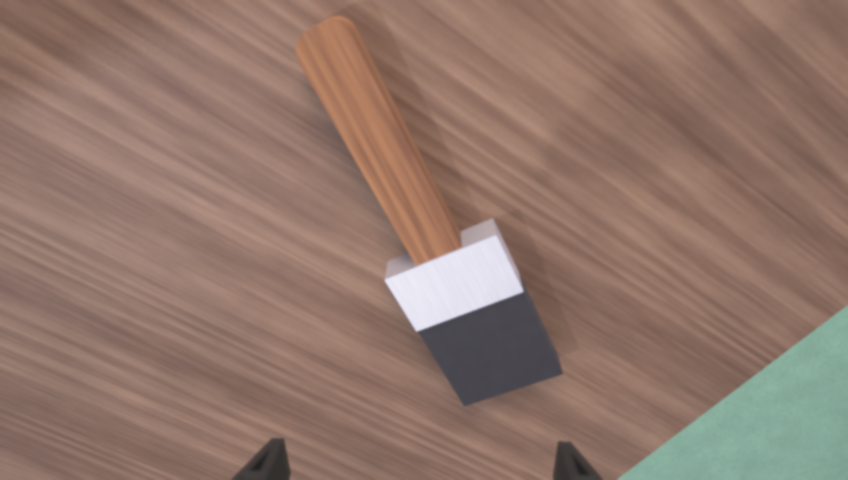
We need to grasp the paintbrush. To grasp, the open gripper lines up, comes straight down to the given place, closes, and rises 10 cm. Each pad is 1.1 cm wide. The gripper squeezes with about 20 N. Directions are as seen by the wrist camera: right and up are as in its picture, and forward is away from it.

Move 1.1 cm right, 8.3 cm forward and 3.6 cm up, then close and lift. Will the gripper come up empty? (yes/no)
no

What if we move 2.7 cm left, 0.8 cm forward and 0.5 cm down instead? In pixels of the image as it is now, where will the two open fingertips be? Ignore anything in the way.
[180, 461] and [428, 464]

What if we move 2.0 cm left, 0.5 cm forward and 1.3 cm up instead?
[205, 391] and [461, 394]

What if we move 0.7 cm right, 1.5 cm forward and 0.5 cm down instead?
[330, 450] and [569, 453]

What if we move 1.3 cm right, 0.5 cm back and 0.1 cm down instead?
[343, 471] and [624, 475]

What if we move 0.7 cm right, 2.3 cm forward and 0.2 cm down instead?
[335, 428] and [559, 430]
